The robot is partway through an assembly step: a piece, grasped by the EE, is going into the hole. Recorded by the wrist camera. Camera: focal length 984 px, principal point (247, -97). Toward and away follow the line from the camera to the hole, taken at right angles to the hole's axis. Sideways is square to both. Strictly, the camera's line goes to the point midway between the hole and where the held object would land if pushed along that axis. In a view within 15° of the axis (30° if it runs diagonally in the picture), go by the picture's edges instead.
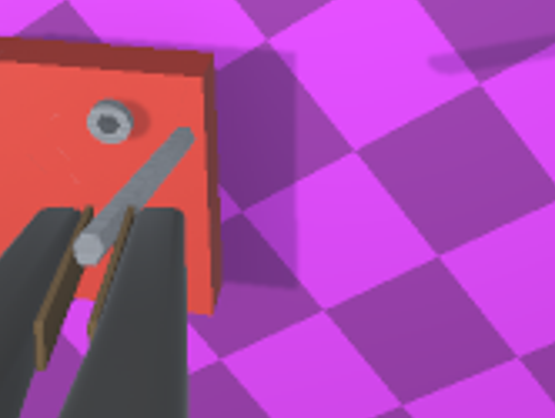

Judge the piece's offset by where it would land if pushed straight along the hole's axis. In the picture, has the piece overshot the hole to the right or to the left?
It has overshot to the right.
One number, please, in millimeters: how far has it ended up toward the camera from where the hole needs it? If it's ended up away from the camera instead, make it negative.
+14.0 mm
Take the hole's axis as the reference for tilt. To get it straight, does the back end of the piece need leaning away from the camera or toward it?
Away from the camera
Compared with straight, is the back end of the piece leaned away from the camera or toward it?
Toward the camera
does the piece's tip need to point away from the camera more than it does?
no
